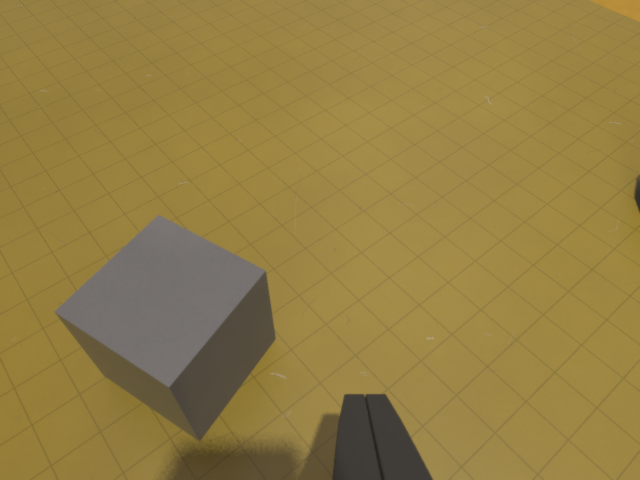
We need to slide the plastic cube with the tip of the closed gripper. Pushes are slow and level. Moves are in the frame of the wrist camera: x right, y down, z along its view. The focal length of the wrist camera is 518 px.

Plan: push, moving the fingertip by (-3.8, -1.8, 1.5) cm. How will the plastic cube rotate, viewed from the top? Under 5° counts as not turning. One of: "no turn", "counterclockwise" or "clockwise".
no turn

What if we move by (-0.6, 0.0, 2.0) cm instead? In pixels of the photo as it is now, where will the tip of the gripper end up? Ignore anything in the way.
(334, 399)

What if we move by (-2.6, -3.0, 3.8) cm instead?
(266, 279)

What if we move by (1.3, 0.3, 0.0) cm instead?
(424, 441)
